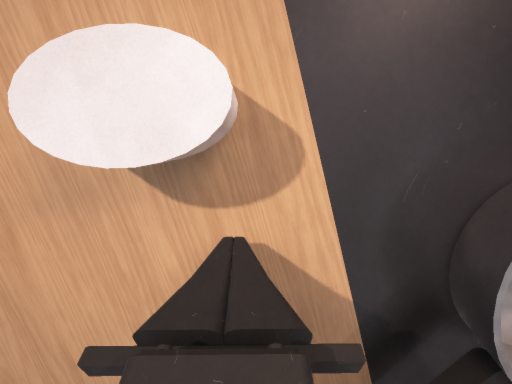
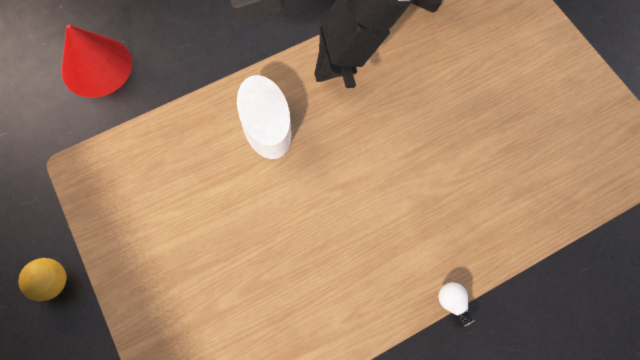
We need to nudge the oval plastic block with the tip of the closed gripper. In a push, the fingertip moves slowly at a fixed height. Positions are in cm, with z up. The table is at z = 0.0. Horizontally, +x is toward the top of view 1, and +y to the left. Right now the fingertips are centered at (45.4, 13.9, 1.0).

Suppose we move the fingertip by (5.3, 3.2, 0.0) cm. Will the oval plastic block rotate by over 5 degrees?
No.

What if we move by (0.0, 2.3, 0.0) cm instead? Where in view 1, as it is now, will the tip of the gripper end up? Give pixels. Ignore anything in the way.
(191, 240)
